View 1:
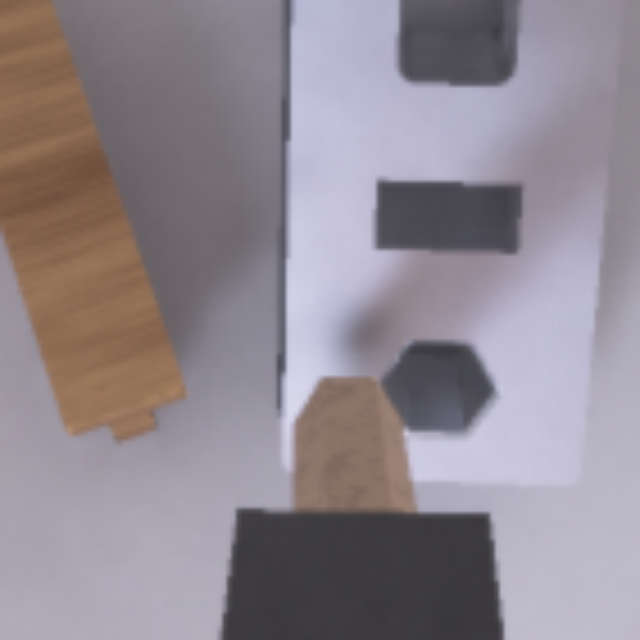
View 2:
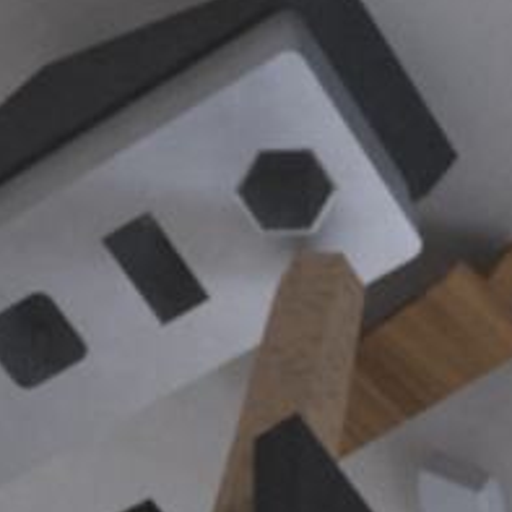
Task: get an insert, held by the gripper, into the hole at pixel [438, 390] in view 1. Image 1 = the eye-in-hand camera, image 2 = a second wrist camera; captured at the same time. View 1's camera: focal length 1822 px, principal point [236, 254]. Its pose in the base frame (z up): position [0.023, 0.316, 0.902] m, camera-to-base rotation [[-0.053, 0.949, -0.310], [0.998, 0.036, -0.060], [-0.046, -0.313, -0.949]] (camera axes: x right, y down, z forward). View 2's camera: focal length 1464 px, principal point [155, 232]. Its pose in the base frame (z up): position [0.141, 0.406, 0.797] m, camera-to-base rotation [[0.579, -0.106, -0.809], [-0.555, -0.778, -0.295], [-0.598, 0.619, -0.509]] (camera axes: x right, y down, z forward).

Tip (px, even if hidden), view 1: [347, 420]
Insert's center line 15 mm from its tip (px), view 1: [351, 463]
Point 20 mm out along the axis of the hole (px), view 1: [443, 464]
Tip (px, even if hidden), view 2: [321, 284]
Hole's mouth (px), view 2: [285, 192]
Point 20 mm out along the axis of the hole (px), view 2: [287, 242]
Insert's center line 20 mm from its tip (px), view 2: [306, 348]
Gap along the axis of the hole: 11.6 mm
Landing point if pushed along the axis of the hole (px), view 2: [318, 254]
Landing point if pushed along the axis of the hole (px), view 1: [348, 379]
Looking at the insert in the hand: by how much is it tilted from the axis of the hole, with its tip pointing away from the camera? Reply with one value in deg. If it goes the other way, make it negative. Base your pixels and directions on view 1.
+8.0
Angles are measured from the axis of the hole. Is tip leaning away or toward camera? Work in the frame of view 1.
away
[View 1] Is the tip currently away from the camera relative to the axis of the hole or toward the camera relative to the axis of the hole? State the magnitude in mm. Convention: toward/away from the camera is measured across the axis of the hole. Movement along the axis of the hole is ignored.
2.0 mm toward
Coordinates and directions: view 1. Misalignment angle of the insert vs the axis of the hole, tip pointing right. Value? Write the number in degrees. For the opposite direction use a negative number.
-2.5
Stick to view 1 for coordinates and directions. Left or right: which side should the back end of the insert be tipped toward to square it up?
Left
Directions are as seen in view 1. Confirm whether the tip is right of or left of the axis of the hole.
Left
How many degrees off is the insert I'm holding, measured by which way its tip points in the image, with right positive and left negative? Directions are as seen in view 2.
8.2°
